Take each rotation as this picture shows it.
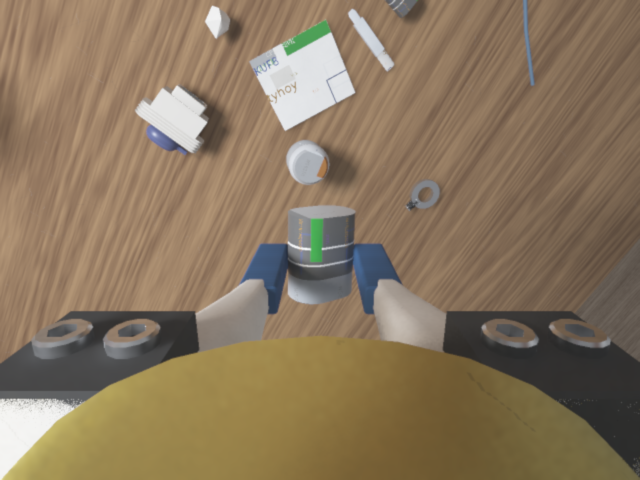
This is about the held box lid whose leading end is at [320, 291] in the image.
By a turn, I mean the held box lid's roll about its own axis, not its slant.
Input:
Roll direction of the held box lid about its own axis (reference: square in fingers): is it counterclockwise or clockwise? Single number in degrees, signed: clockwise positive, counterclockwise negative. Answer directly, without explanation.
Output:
-31
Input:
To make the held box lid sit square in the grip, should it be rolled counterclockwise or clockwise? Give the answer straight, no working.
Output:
clockwise
